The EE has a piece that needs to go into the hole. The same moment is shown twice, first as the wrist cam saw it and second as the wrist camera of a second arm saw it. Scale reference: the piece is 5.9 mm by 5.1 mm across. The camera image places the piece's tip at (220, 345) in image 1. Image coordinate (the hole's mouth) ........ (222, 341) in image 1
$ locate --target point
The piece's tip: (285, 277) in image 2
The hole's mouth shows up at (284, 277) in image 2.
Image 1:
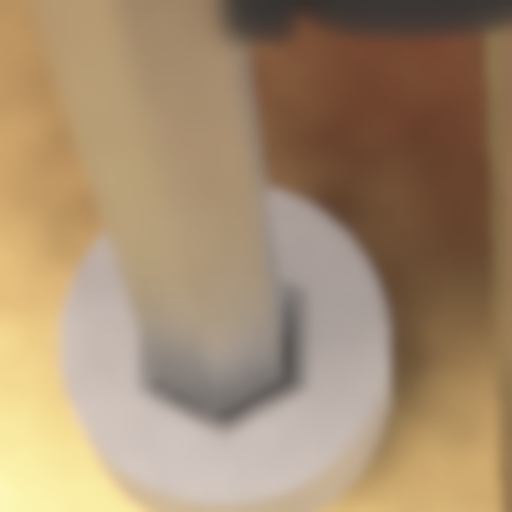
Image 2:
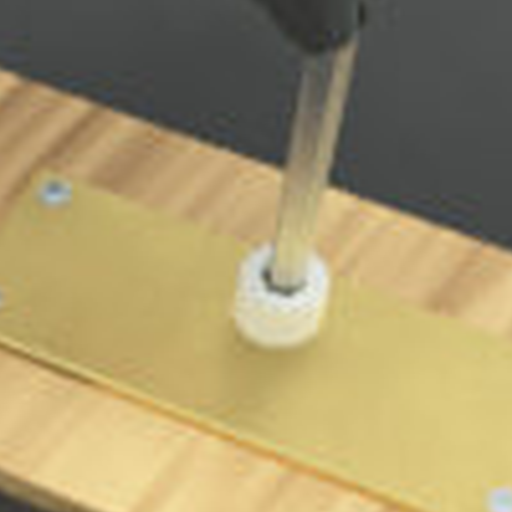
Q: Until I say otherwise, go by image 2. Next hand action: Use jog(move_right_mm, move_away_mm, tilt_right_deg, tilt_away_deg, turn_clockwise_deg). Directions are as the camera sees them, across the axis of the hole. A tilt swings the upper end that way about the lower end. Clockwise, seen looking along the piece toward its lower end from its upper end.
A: jog(-0.2, 0.1, 0, 0, 0)
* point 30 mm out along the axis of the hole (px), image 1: (174, 126)
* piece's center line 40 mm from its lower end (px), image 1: (146, 30)
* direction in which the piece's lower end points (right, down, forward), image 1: [0.10, 0.21, 0.97]
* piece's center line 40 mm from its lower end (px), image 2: (327, 72)
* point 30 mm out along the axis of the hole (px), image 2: (314, 128)
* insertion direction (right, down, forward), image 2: [0.01, 0.54, 0.84]
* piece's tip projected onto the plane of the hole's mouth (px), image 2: (285, 278)
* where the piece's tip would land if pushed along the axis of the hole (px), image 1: (220, 346)
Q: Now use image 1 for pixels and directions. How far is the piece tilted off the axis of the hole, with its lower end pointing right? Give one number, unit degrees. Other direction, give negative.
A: 0
